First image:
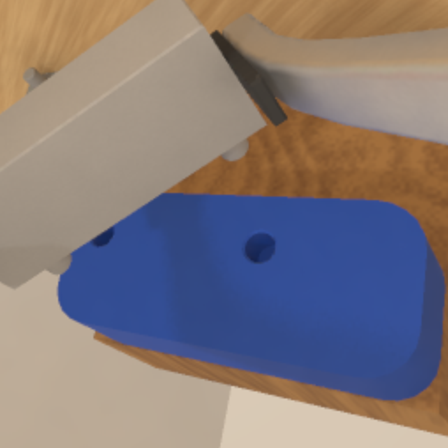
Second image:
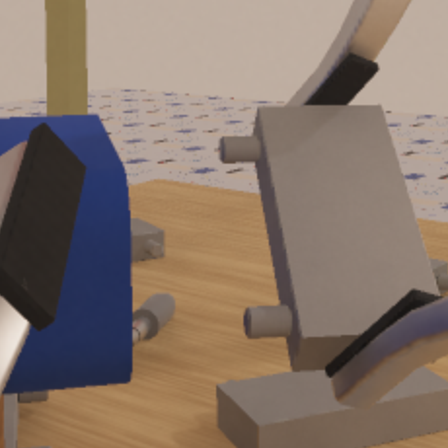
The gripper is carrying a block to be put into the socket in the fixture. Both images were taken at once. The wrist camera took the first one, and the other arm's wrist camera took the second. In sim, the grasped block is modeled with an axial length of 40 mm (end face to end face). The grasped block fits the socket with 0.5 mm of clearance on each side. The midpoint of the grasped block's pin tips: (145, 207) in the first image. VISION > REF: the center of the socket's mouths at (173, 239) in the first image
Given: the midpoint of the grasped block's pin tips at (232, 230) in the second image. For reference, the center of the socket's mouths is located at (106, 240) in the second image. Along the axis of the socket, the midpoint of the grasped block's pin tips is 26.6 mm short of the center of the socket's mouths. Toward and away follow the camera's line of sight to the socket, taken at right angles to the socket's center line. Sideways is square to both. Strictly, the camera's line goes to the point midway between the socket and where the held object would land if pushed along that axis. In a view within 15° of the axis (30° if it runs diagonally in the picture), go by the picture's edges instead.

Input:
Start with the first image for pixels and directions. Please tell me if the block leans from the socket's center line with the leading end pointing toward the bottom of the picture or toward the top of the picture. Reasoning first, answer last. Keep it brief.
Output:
Leading end at (145, 207)
30 mm back along its center line: (70, 140)
If it were straight, that would be at (65, 143)
The difference has a component of 4.9 px toward the top of the picture
At about 5.4 px/mm, that's 4.9 / 5.4 = 0.9 mm
Its tail end leans asin(0.9 / 30) = 2° that way, so its leading end points toward the bottom of the picture
Answer: Down
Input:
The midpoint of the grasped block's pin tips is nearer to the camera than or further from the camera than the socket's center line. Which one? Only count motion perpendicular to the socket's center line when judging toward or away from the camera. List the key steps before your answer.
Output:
The first image: leading end at (145, 207), socket at (173, 239)
The second image: leading end at (232, 230), socket at (106, 240)
Let g be the gap along the axis, d the offset away from the first image's camera, and s the offset downward in the first image
s ≈ -1.5 mm
In the first image it looks 8.9 mm out along the axis: 0.58 g + 0.82 d + 0.01 s = 8.9
In the second image it looks 27.1 mm out along the axis: 1.0 g - 0.07 d - 0.02 s = 27.1
Solving: g = 26.5 mm, d = -7.9 mm
Answer: Nearer
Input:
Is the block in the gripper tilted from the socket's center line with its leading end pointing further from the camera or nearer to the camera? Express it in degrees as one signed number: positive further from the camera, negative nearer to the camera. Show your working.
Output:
If it were straight, the block would be seen about 39° from end-on
It's seen about 38° from end-on
Its tail end leans 39 - 38 = 1° nearer to the camera, so its leading end points further from the camera
Answer: 1
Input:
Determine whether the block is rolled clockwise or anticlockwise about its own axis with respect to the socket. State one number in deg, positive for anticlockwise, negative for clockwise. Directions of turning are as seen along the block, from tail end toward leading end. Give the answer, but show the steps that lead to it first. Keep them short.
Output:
Across its leading end, its midline runs from (50, 269) to (247, 141)
Matched to the socket, that would run from (53, 202) to (260, 215)
So it's rolled about 39° anticlockwise
Answer: 39
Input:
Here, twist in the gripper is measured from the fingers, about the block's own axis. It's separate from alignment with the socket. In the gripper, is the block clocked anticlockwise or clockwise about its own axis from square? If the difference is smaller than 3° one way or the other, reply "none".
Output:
none
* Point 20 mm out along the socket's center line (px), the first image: (134, 208)
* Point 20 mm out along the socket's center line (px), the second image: (196, 235)
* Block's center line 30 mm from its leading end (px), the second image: (364, 225)
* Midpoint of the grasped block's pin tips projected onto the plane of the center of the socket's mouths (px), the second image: (108, 237)
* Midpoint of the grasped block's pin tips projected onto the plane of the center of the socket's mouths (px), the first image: (197, 250)
